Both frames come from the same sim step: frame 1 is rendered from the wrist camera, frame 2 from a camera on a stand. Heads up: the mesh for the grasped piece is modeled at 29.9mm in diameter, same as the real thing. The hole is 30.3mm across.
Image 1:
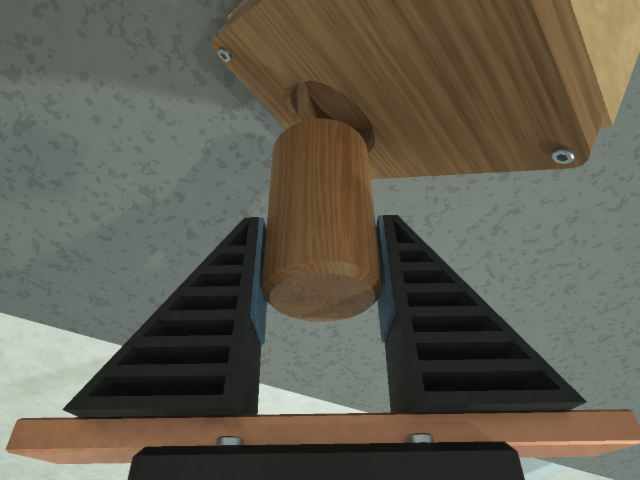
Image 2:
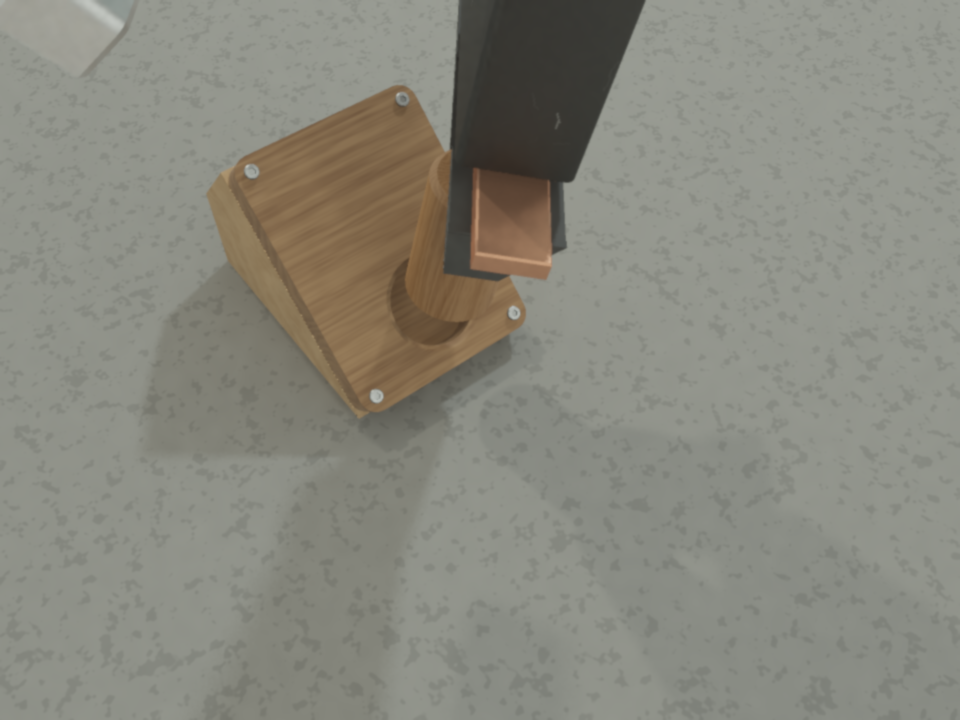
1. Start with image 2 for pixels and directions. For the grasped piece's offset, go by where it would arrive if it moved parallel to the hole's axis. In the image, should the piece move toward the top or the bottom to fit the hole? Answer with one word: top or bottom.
bottom

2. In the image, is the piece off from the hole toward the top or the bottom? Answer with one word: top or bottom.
top

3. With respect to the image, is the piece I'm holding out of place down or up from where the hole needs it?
up

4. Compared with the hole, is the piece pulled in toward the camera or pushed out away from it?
Pushed out

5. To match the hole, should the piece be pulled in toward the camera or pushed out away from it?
Pulled in

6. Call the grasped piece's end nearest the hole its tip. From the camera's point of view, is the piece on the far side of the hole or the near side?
The far side

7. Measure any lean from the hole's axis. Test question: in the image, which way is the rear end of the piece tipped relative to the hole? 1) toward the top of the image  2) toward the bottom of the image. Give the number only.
1

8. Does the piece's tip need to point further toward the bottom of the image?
No

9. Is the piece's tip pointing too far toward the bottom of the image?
Yes
